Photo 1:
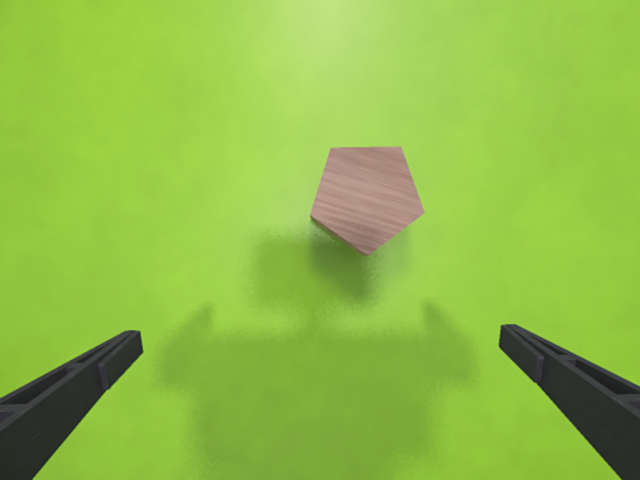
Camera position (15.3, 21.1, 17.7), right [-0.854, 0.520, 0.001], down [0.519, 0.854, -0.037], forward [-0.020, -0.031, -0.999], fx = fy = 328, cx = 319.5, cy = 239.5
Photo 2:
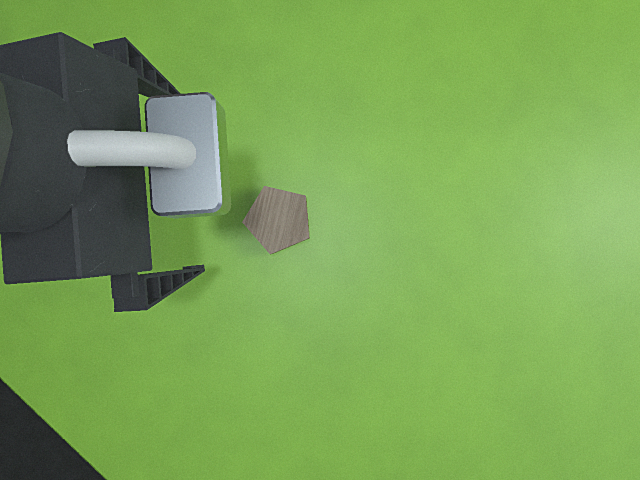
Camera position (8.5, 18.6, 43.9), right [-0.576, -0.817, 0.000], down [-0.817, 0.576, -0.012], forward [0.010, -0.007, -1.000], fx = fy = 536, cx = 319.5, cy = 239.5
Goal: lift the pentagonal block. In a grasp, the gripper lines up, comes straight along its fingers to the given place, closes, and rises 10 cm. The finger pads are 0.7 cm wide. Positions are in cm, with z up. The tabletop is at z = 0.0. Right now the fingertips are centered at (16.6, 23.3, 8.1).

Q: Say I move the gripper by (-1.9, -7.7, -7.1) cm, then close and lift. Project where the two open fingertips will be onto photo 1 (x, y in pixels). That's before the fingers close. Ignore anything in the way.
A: (174, 154) and (374, 151)

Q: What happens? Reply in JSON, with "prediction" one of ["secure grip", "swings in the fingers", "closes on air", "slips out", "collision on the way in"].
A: {"prediction": "collision on the way in"}

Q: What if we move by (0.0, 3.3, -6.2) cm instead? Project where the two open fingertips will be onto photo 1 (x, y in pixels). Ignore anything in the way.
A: (247, 365) and (464, 361)

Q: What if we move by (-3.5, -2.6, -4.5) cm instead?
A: (238, 216) and (478, 212)

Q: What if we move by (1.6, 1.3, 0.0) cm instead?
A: (118, 410) and (477, 404)

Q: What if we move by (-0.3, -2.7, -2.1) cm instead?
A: (145, 255) and (433, 250)

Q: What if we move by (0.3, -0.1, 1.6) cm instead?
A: (91, 361) and (521, 354)

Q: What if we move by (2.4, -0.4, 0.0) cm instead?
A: (63, 373) and (421, 367)

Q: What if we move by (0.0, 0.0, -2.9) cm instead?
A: (184, 320) and (456, 315)
